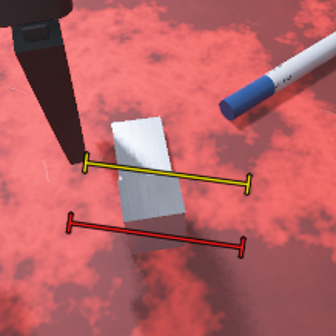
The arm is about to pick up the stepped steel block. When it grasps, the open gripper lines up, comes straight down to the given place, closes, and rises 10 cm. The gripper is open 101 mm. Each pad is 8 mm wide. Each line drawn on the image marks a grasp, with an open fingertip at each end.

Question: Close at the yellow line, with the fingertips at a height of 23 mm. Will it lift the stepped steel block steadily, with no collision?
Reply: No
